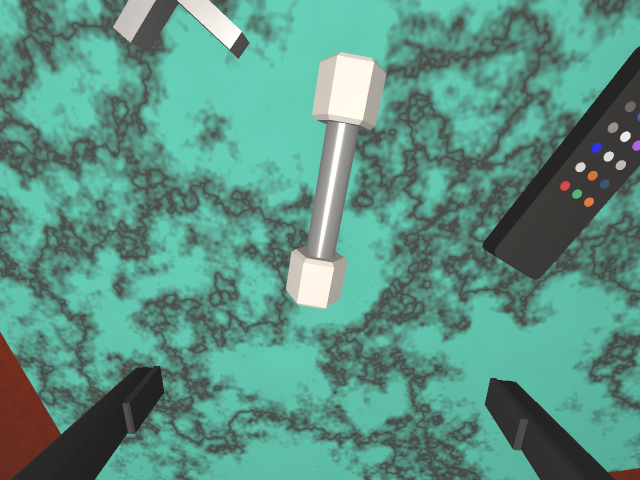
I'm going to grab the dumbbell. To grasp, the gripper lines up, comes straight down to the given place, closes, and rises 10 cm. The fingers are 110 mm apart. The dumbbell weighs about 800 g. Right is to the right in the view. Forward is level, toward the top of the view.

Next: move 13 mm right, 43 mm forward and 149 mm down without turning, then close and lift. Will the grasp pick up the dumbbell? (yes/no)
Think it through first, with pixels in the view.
Open fingertips: (273, 197) and (413, 200)
Their height above the table: 17 mm
Way in: clear.
The fingers overlap it by 15 mm from their tips.
Width at the pads: 24 mm
Once gripped, the pads press on it about 5° from head-on.
Weight: about 800 g
Center of mass: (330, 193), 5 mm horizontally from the middle of where it's gripped
The pads can hold that.
Answer: yes

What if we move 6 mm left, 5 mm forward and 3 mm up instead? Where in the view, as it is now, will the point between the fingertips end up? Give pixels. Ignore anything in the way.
(303, 379)
